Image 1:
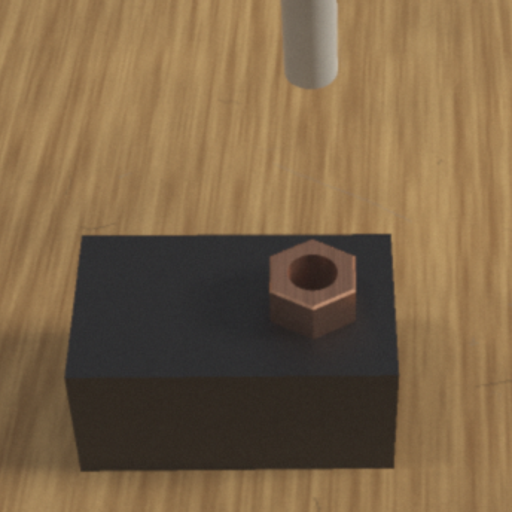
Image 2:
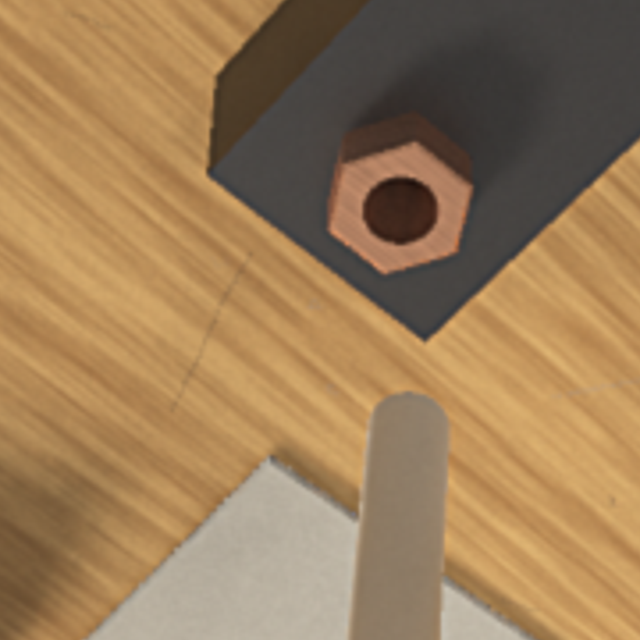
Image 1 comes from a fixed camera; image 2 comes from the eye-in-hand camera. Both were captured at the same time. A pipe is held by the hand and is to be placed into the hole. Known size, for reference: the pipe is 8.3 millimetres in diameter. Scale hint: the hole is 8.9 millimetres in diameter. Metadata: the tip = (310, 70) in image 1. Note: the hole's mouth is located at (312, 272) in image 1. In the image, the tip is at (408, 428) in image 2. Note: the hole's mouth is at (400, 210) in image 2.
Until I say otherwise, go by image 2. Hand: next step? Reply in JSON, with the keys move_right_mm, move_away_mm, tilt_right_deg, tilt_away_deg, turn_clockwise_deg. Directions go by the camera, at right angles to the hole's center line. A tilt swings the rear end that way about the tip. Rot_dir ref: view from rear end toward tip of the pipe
{"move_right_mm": 0.0, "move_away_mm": 0.2, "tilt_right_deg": 3, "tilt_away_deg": 5, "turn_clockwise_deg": 0}
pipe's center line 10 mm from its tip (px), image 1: (309, 21)
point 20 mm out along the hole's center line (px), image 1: (312, 188)
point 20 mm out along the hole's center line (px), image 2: (403, 301)
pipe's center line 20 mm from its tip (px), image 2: (401, 532)
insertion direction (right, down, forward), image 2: [0.00, -0.64, 0.77]
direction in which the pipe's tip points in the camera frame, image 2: [0.05, -0.58, 0.81]
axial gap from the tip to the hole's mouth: 44.9 mm
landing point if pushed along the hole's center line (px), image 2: (400, 209)
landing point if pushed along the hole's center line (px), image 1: (311, 272)
